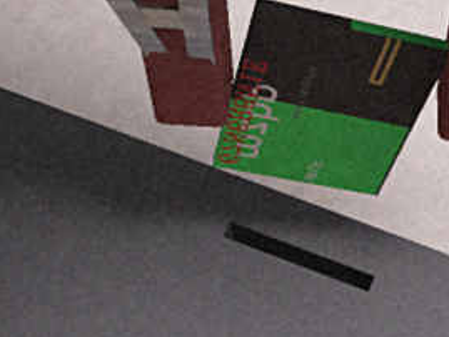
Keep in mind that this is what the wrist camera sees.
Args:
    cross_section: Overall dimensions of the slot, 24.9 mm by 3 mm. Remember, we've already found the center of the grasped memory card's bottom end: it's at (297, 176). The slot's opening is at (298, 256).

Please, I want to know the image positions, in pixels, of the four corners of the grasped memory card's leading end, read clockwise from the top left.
(213, 155), (377, 185), (377, 196), (212, 167)

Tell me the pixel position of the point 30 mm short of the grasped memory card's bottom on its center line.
(352, 35)

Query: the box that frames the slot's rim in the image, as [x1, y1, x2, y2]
[222, 221, 375, 291]

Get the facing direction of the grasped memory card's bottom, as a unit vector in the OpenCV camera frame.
[-0.33, 0.52, 0.79]

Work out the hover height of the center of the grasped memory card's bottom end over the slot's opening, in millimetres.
19 mm

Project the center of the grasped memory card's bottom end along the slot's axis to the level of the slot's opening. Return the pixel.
(297, 241)

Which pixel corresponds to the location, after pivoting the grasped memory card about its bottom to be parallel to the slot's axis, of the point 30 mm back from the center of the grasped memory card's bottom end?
(296, 36)

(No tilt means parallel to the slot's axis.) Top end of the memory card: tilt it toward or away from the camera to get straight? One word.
toward

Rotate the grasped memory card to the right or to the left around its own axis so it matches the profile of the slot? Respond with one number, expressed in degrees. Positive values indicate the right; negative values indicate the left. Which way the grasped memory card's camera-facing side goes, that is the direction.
-21

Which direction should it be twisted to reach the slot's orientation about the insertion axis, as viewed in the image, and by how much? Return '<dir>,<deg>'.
clockwise,21

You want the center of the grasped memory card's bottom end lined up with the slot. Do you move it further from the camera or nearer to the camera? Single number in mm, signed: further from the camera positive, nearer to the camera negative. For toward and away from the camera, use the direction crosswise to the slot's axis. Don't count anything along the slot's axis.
-3
